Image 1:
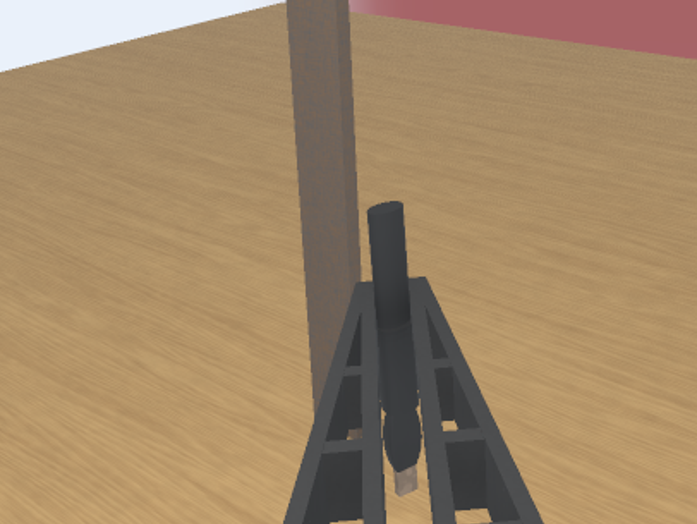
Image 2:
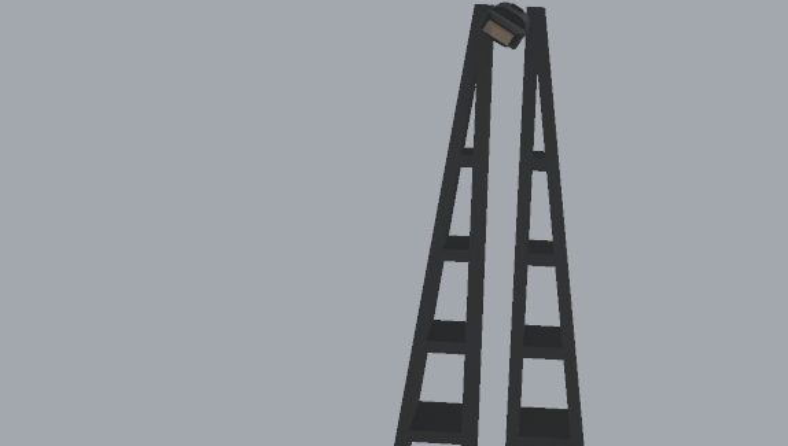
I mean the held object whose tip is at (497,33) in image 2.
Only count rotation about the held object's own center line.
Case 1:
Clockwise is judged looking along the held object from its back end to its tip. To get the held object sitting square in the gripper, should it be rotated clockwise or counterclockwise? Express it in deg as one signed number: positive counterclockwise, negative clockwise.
-29
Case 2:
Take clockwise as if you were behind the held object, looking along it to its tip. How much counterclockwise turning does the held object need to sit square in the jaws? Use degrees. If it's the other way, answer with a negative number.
-29
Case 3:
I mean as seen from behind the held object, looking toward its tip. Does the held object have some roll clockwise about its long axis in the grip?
No
